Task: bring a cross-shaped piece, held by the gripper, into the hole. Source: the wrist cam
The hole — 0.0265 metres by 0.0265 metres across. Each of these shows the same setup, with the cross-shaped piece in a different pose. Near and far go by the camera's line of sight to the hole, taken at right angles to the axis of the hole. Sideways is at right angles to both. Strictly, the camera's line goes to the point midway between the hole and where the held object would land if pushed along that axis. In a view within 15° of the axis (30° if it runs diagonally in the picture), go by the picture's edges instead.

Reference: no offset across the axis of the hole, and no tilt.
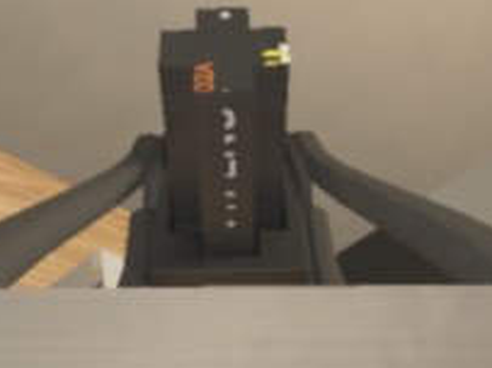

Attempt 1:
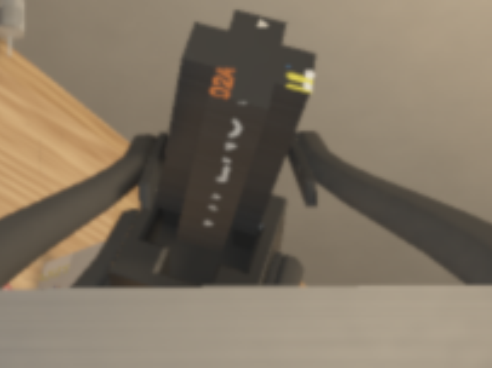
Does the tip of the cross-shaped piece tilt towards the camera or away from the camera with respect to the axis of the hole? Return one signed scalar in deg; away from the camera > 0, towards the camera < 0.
2.9
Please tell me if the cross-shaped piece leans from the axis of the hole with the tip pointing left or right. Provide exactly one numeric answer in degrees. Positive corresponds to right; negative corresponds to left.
-8.4
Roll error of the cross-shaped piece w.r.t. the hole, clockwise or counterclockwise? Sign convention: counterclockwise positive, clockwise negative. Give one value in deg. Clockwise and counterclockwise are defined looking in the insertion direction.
6.6
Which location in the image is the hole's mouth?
(201, 232)
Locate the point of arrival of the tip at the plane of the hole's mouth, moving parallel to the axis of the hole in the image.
(210, 223)
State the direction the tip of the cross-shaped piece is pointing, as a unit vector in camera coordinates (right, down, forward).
[-0.12, 0.71, 0.70]

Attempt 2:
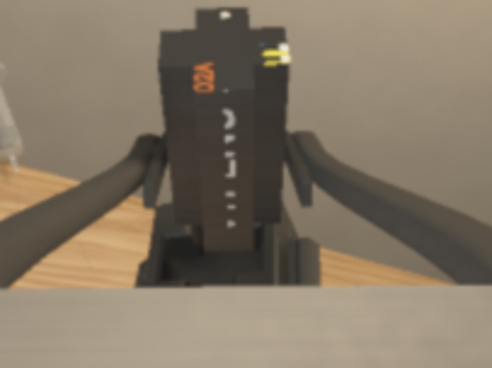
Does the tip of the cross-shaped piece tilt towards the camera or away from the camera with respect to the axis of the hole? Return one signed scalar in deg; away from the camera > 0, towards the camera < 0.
7.6
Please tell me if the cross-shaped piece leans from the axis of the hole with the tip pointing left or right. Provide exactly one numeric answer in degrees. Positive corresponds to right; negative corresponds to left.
-15.4
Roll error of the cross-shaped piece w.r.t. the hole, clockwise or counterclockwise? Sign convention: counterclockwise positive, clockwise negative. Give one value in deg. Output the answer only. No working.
4.0
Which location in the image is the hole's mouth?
(209, 251)
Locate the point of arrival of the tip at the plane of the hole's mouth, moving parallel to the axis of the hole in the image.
(244, 237)
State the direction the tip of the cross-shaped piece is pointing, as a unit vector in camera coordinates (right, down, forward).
[0.06, 0.76, 0.65]

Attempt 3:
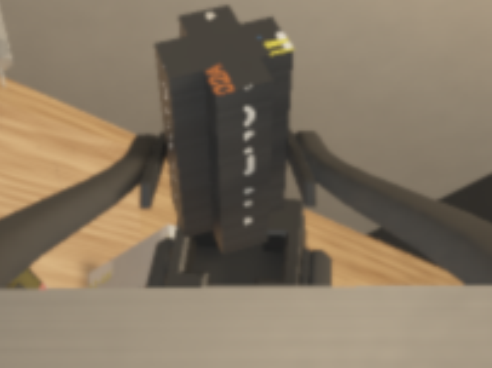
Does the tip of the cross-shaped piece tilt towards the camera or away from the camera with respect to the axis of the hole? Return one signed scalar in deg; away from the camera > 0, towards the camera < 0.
-5.1
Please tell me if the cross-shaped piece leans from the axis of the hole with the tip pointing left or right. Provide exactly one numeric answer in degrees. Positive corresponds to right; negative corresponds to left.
-7.5
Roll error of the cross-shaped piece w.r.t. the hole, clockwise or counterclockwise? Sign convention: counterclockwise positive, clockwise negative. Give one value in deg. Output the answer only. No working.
26.8
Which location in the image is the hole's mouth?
(234, 251)
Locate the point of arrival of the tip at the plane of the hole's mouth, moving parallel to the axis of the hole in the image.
(239, 255)
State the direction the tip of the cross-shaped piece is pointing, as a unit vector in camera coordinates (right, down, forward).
[0.06, 0.76, 0.65]

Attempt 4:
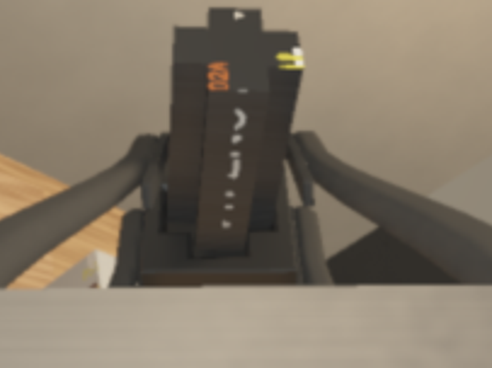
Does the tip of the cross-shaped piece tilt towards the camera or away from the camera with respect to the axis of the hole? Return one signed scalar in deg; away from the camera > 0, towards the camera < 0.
0.1
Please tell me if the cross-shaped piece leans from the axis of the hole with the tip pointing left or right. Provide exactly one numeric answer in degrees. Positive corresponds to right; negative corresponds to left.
-5.4
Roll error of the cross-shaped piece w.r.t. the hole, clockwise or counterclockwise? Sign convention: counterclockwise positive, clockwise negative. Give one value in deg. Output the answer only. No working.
0.0
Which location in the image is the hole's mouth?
(217, 207)
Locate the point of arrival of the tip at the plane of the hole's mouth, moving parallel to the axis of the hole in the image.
(219, 209)
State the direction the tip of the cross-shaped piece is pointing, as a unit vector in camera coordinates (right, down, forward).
[-0.03, 0.76, 0.65]

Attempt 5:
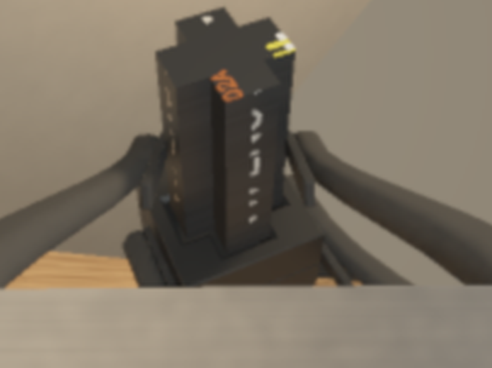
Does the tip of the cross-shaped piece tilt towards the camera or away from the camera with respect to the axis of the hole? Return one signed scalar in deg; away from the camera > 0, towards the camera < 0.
0.1
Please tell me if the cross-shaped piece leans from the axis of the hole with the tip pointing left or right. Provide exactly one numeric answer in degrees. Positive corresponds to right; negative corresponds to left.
0.0
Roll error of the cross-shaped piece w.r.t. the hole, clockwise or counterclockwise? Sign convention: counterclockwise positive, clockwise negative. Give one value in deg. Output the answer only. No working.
0.0
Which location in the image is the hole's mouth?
(224, 201)
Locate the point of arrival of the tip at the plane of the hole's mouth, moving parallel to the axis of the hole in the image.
(225, 204)
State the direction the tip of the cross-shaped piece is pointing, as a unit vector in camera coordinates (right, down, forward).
[0.05, 0.73, 0.68]

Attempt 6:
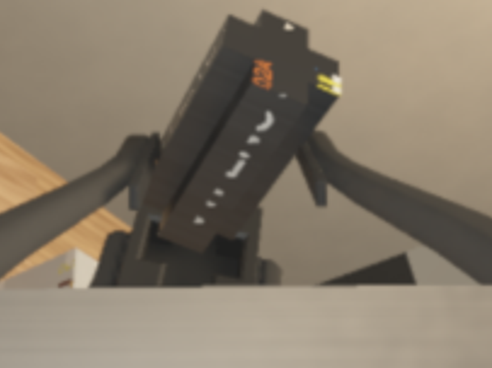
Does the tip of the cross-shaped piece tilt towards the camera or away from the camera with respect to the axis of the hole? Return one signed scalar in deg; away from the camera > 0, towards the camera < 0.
-2.5
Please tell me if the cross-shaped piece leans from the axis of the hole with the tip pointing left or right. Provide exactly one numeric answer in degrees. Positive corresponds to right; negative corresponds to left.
-16.5
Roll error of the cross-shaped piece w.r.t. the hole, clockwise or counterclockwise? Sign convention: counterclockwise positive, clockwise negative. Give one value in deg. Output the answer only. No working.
-0.3
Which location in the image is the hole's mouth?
(193, 246)
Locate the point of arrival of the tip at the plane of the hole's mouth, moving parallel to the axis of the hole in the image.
(180, 261)
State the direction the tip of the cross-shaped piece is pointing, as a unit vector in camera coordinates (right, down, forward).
[-0.36, 0.71, 0.60]
